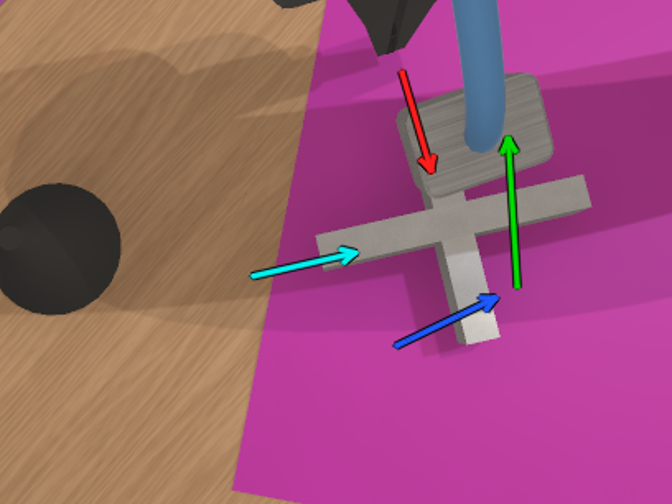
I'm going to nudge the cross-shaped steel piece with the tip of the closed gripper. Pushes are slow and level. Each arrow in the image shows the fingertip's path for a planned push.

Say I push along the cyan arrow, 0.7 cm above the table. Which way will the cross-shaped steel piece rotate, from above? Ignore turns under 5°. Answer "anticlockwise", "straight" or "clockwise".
straight
